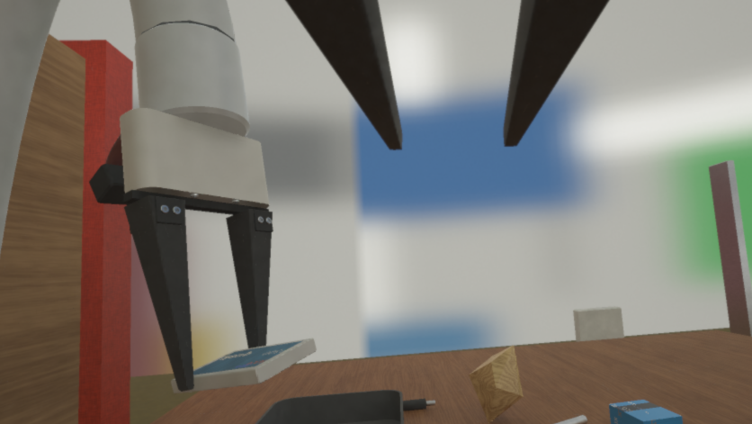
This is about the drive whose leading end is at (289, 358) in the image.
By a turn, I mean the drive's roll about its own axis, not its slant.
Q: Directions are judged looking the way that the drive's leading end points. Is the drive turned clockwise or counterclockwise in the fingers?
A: clockwise

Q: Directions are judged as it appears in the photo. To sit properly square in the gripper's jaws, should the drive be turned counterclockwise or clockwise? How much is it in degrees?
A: clockwise, 12°

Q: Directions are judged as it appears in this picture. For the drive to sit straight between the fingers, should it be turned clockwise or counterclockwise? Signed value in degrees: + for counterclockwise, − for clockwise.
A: -12
